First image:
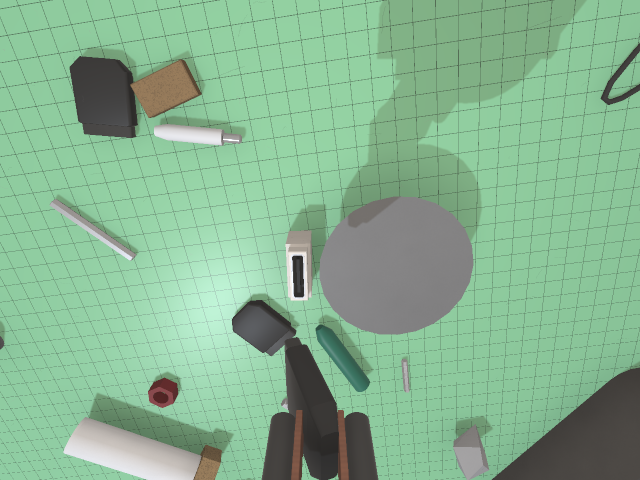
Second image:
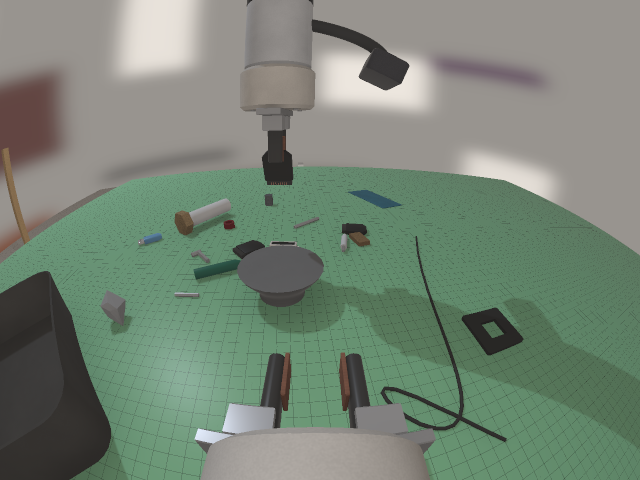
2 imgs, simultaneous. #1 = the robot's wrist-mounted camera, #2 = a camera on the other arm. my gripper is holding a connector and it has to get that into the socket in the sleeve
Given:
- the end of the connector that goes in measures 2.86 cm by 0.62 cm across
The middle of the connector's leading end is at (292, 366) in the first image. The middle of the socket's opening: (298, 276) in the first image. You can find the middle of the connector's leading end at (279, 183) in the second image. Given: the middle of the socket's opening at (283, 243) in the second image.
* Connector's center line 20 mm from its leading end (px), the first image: (307, 403)
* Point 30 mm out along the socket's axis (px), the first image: (294, 303)
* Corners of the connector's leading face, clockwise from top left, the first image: (284, 339), (299, 336), (300, 391), (286, 395)
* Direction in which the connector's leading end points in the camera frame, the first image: [-0.34, -0.35, 0.87]
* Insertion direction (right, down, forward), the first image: [0.00, -0.36, 0.93]
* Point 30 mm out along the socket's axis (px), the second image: (282, 221)
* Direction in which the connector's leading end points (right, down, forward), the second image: [0.01, 0.69, 0.72]
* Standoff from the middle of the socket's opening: 77.1 mm
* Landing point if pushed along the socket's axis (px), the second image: (282, 244)
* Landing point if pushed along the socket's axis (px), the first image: (302, 278)
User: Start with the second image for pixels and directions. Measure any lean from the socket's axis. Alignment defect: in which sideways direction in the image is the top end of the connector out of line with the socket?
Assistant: Left
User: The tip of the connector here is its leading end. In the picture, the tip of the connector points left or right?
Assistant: right
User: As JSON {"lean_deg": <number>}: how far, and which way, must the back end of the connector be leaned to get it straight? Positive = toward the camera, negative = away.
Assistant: {"lean_deg": -20}
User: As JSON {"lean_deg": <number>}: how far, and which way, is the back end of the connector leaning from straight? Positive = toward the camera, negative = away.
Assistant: {"lean_deg": 20}
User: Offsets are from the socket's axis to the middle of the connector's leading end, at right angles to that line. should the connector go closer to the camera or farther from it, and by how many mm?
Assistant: farther from the camera, 2.0 mm
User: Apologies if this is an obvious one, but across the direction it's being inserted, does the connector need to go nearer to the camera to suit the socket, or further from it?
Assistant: further
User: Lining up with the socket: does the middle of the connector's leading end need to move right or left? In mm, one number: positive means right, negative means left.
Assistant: +1.5
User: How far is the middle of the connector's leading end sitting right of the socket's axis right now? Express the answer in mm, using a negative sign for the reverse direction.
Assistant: -1.5
